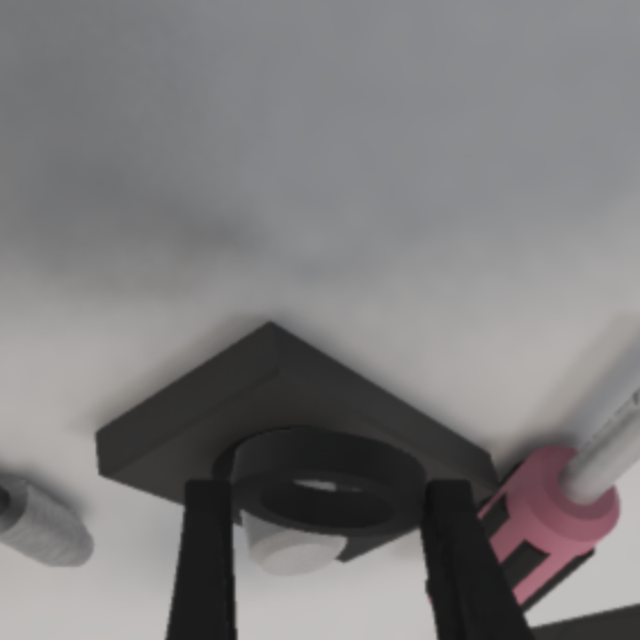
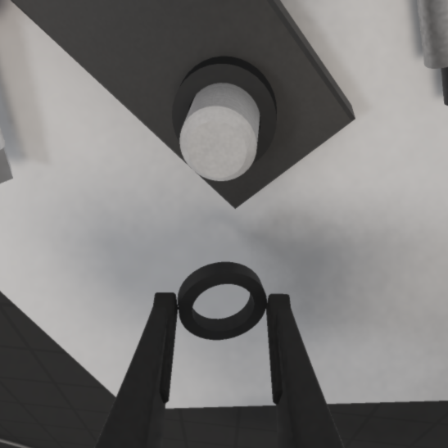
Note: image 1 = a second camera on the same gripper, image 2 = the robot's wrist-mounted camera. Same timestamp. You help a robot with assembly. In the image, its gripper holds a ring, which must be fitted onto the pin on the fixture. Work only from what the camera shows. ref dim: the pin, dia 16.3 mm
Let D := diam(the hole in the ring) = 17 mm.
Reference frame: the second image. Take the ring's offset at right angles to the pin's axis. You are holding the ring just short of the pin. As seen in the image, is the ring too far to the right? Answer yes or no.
Yes
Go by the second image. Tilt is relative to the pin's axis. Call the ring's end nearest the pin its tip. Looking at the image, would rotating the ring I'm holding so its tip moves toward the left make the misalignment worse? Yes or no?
Yes
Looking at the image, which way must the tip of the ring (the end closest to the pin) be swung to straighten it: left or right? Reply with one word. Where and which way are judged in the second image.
right
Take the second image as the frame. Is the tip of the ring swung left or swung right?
It's swung left.
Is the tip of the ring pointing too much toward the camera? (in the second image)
No
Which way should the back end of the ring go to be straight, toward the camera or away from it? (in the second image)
Away from the camera, by 12°.
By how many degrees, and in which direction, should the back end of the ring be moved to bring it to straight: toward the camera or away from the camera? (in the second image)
12°, away from the camera
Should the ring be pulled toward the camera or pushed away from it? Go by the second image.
pulled
